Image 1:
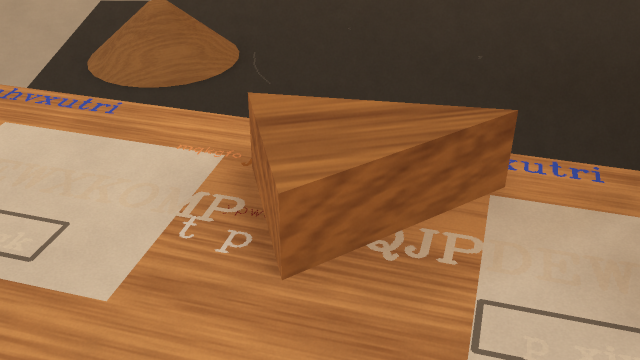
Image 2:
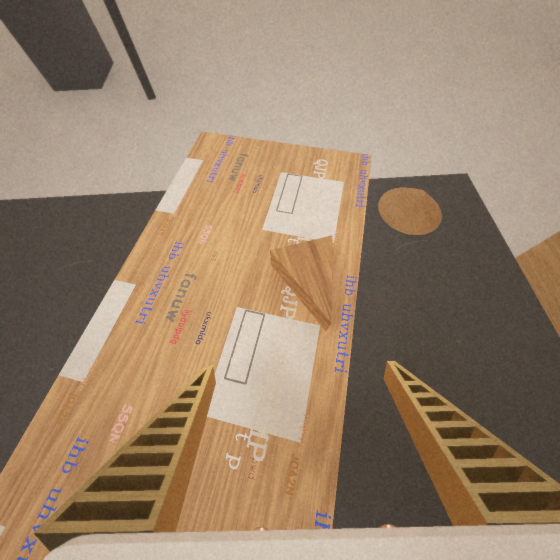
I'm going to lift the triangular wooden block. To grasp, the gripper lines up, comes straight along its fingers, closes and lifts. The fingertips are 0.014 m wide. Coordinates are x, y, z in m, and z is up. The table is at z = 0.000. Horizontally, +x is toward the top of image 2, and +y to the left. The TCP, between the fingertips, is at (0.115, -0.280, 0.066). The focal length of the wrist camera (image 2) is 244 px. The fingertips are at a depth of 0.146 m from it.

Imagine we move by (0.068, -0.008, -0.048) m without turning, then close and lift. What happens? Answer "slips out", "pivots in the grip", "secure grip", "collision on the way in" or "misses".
secure grip

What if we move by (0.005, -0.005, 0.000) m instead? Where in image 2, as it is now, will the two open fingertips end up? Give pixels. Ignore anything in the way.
(223, 365) and (391, 361)

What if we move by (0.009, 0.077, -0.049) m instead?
(136, 367) and (263, 364)
